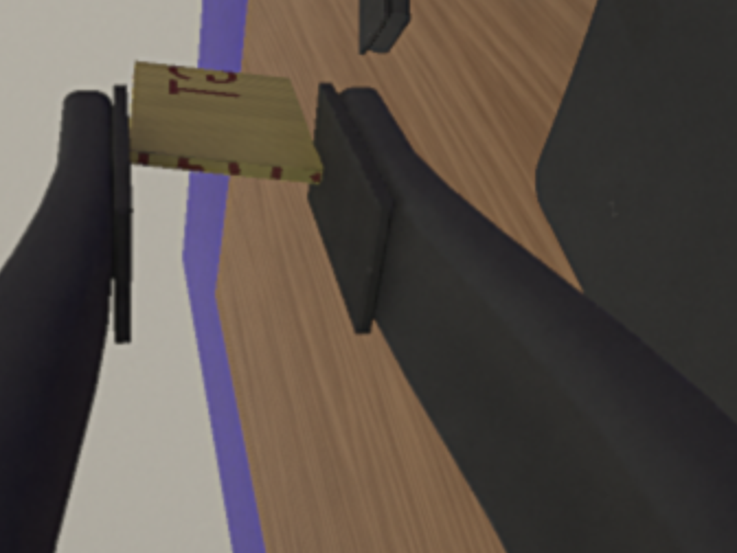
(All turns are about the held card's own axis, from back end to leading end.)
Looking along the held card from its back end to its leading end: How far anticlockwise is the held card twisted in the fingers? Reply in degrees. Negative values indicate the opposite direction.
-6
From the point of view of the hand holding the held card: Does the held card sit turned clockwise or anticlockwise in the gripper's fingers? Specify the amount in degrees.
6 degrees clockwise
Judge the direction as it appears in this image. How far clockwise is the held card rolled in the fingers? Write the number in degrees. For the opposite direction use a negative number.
6
